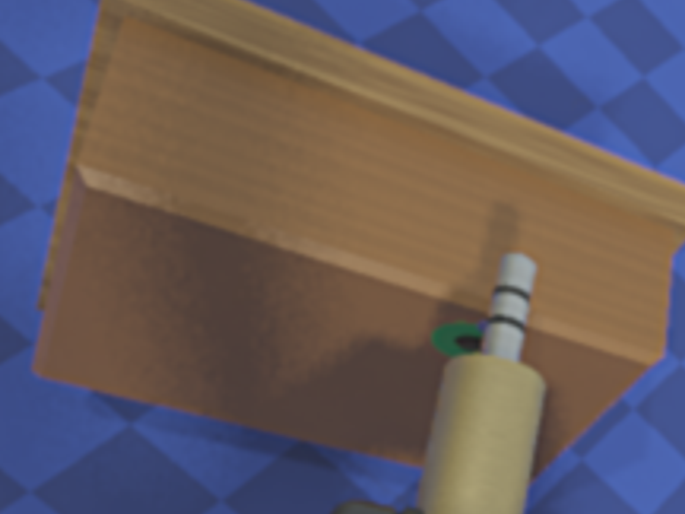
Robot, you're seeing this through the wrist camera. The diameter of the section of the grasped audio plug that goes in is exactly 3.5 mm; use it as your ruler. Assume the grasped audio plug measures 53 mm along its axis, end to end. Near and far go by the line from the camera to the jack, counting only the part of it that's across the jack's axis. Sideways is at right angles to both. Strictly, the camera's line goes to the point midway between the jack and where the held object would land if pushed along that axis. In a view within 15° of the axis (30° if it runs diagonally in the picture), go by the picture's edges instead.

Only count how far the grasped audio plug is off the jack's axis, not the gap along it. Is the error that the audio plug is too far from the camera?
No

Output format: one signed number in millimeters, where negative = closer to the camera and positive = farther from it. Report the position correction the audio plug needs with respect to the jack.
25.9

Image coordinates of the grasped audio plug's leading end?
(518, 260)

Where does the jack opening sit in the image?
(472, 343)

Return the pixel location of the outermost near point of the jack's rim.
(474, 335)

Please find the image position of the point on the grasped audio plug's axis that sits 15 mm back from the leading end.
(493, 388)

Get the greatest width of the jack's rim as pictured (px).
38

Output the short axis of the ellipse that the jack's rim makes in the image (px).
17

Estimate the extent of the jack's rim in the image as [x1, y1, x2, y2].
[454, 334, 491, 352]

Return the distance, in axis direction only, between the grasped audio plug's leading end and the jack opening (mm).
4.3

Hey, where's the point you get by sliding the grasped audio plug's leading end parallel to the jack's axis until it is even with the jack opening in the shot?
(523, 225)

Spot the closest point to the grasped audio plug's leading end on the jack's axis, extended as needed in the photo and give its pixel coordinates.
(468, 375)

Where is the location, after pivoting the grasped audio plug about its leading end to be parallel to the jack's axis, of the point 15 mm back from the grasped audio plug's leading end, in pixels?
(500, 388)
